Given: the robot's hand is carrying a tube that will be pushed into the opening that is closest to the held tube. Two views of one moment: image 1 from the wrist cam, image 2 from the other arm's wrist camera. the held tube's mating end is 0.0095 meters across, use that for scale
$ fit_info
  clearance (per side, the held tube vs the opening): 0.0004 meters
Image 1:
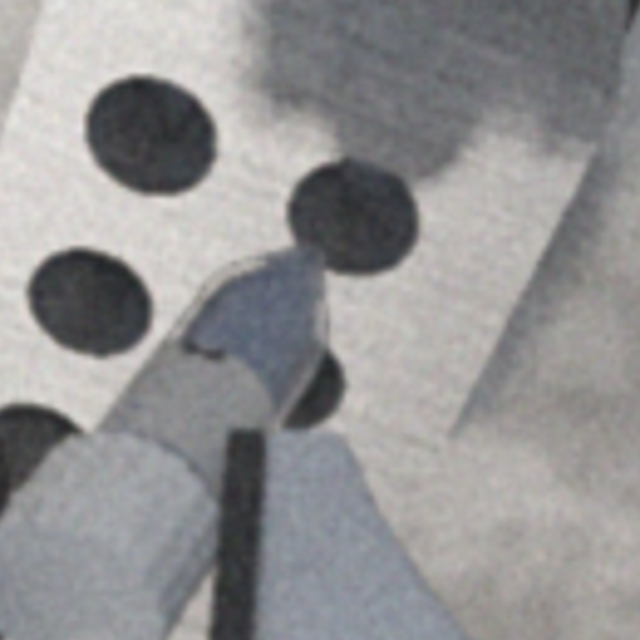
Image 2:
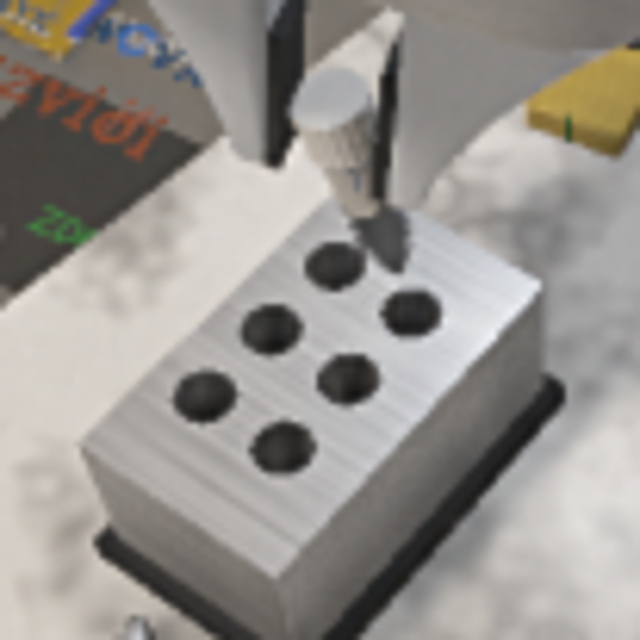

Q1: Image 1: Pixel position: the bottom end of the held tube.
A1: (308, 256)
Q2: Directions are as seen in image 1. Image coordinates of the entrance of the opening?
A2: (353, 219)
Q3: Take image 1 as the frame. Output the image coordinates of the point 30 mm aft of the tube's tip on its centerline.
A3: (134, 508)
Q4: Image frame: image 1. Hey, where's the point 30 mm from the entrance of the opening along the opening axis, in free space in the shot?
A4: (283, 455)
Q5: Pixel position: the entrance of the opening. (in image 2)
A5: (411, 313)
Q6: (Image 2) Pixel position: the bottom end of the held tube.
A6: (399, 272)
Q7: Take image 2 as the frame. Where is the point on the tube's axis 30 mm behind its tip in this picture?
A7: (346, 142)
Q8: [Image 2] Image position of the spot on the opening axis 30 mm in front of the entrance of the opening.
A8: (399, 193)
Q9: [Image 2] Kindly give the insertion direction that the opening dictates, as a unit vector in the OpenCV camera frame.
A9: [-0.02, 0.48, 0.88]
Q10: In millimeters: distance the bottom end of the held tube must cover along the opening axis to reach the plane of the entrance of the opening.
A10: 8 mm
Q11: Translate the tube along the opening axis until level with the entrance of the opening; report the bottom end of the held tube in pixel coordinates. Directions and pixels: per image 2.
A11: (403, 303)
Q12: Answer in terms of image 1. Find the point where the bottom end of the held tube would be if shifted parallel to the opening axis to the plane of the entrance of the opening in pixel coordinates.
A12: (327, 199)
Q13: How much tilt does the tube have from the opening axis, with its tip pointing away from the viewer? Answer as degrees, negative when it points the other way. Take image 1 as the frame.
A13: -4
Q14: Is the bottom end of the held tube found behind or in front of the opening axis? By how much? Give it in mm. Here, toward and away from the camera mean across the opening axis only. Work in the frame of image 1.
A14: In front, 1 mm
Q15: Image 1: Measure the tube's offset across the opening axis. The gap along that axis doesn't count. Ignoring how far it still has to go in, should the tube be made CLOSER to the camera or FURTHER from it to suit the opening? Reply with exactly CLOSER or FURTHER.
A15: FURTHER
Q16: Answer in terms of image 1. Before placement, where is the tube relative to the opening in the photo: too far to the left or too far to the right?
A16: It's too far to the left.
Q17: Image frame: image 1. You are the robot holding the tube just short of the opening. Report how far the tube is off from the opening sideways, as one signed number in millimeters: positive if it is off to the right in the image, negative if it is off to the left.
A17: -2 mm
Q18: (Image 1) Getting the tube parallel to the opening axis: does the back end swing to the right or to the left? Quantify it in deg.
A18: Right, 10°
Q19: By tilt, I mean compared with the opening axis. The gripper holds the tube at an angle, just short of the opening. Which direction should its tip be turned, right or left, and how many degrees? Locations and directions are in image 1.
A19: Left, 10 degrees
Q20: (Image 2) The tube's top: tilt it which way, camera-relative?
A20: Toward the camera.
